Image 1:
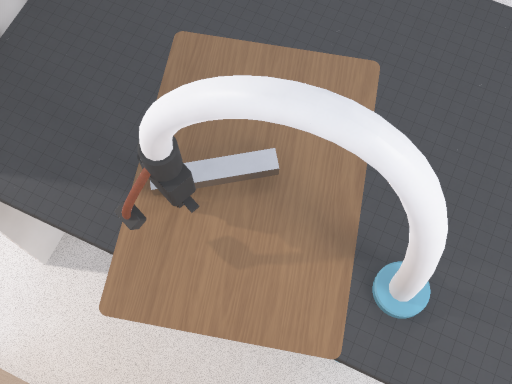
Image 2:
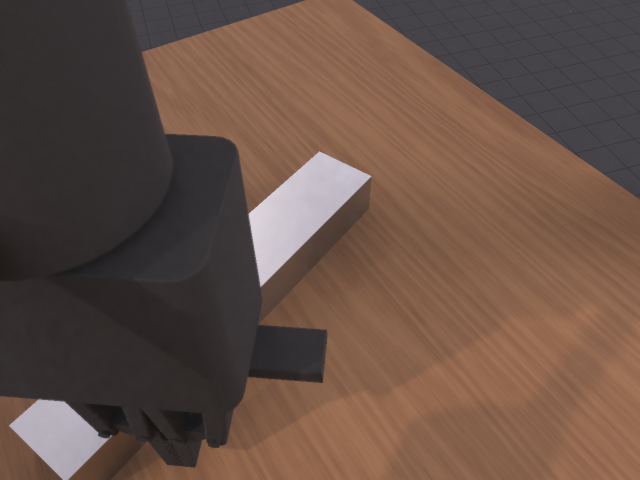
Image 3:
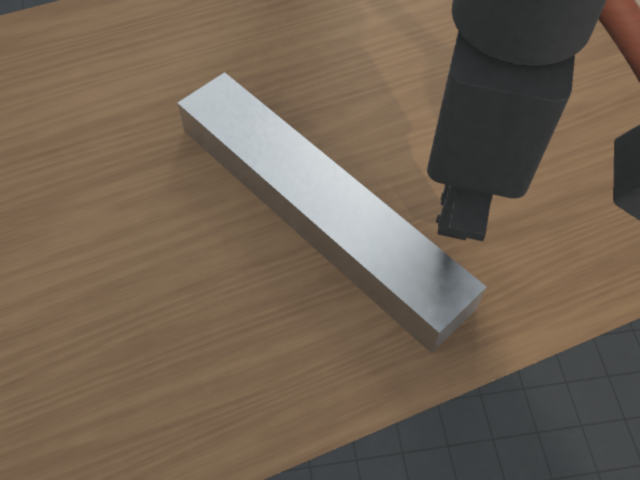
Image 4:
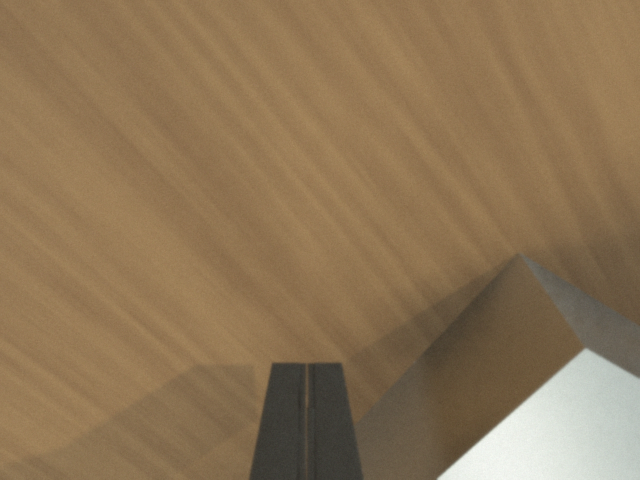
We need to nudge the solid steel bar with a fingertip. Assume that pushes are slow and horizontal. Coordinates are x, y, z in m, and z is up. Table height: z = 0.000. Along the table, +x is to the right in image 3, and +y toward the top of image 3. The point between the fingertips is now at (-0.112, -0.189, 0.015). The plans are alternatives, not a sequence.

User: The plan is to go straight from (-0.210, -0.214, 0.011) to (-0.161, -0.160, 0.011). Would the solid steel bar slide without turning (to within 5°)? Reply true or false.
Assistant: false

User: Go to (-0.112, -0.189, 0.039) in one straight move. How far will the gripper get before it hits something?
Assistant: All the way

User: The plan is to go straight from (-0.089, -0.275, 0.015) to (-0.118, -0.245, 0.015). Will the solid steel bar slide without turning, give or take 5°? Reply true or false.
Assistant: true

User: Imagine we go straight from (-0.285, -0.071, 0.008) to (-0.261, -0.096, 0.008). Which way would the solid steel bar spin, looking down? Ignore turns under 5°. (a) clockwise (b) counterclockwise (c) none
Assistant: c

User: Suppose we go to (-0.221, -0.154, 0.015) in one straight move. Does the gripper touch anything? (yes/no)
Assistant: yes

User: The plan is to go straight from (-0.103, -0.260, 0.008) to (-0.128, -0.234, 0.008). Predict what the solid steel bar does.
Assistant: It slides along with almost no turn.

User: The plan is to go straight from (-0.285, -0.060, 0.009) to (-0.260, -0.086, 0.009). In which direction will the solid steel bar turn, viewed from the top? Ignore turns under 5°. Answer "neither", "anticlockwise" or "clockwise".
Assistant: neither

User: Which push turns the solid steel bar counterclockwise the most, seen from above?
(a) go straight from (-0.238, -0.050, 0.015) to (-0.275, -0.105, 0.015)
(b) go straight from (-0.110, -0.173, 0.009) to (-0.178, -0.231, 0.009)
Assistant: (a)

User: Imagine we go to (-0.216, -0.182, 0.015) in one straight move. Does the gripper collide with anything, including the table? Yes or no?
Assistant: Yes
